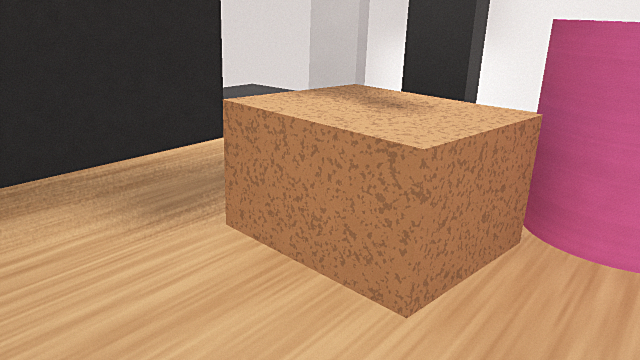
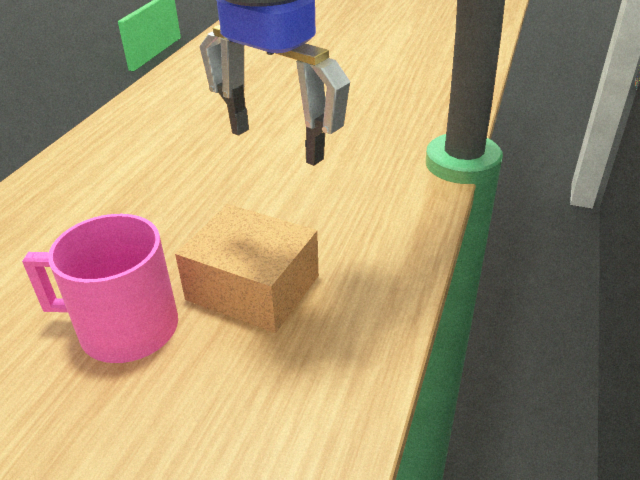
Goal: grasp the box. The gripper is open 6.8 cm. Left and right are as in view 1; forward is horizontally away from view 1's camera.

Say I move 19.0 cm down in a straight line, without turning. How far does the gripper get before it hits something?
About 10.9 cm
